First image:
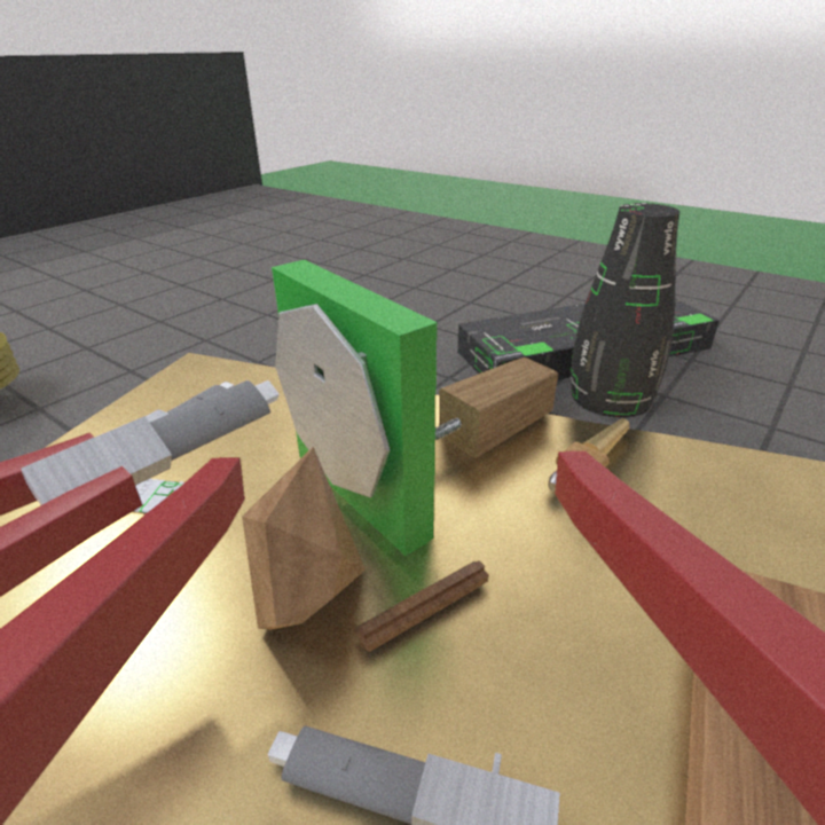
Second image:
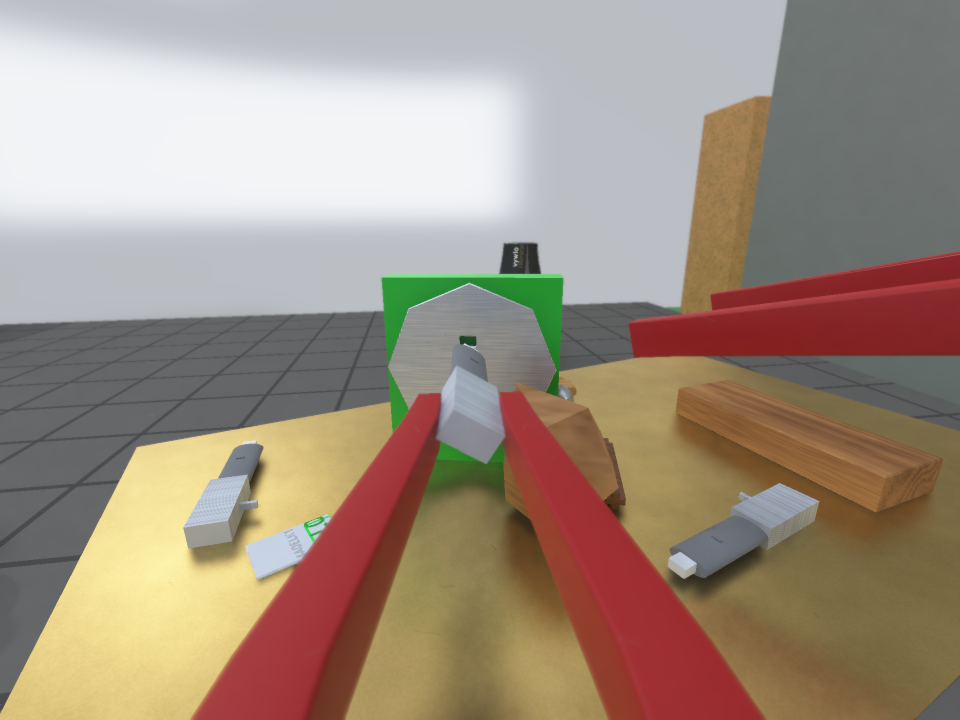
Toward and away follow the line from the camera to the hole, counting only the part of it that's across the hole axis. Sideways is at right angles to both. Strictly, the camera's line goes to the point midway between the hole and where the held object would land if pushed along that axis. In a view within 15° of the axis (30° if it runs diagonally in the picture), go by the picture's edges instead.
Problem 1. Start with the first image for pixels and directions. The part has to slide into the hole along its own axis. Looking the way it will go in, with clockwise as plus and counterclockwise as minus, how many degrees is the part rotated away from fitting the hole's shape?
+31°

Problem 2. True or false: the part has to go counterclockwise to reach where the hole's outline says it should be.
True.

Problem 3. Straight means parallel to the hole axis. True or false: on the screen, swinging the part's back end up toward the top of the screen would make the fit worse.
False

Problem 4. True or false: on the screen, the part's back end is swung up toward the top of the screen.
False

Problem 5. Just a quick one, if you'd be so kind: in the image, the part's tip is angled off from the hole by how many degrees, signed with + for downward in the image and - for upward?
-4°

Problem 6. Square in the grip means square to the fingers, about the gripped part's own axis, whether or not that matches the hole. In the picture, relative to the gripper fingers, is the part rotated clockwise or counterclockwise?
It's rotated clockwise.

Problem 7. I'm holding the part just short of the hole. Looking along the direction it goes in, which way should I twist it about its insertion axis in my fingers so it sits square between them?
Counterclockwise

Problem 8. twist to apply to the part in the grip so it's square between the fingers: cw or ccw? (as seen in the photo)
ccw

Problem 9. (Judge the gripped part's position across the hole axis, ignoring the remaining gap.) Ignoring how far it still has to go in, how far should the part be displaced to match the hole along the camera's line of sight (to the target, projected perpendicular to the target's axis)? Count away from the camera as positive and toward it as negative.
+3.3 mm

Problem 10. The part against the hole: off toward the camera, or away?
toward the camera

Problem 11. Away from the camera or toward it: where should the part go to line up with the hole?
Away from it

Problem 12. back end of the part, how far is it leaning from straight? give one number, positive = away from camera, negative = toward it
-5°

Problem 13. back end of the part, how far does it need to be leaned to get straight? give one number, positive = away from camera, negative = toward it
+5°
